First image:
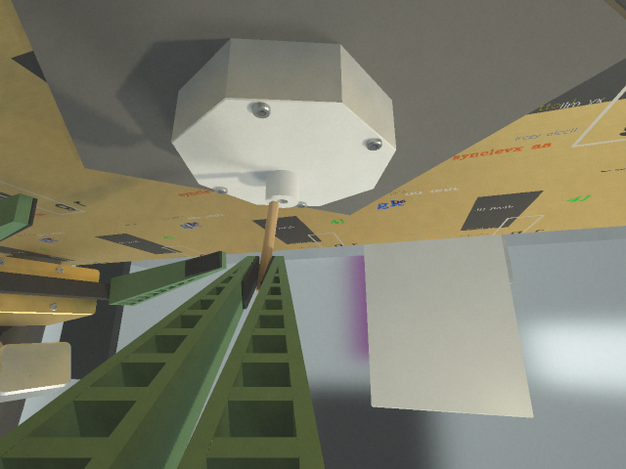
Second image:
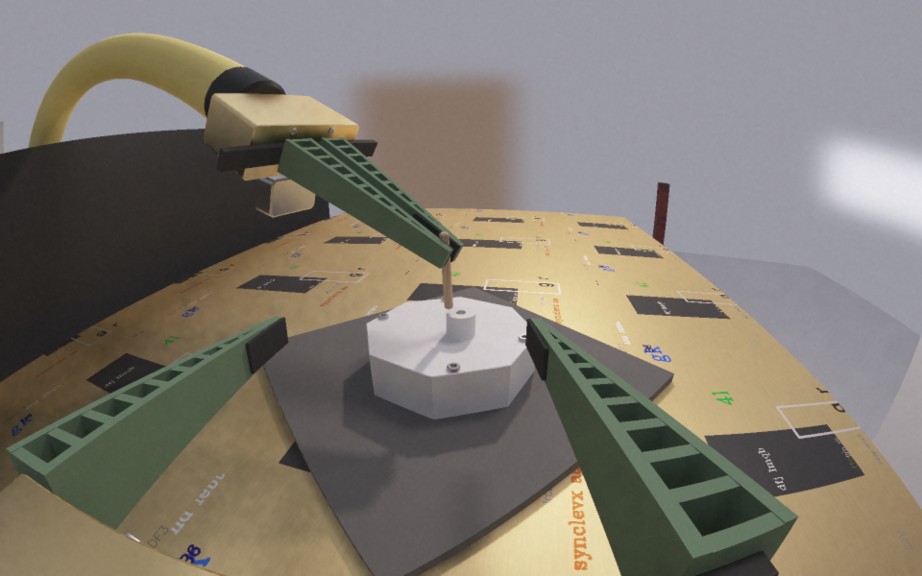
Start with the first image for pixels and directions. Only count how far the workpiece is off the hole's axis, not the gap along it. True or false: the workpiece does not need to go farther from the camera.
False
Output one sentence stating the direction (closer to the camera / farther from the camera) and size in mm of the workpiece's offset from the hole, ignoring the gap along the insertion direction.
The workpiece is 5.6 mm closer to the camera.
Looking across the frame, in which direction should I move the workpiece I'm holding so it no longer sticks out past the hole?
To the right.
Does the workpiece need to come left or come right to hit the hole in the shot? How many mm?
Right, 3.9 mm
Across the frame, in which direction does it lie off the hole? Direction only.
left
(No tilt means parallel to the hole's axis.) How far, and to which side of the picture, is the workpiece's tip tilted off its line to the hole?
5° to the right
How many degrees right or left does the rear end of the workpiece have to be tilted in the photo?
5° right.
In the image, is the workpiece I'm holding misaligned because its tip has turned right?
Yes
